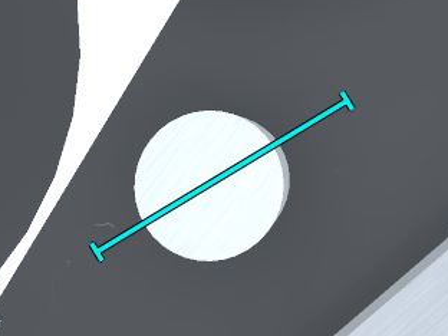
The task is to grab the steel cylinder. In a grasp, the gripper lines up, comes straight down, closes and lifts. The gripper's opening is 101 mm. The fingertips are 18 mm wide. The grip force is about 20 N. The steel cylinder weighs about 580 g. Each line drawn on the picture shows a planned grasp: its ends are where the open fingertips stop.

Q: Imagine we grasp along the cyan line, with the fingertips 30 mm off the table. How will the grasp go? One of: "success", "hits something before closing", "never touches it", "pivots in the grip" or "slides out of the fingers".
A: success
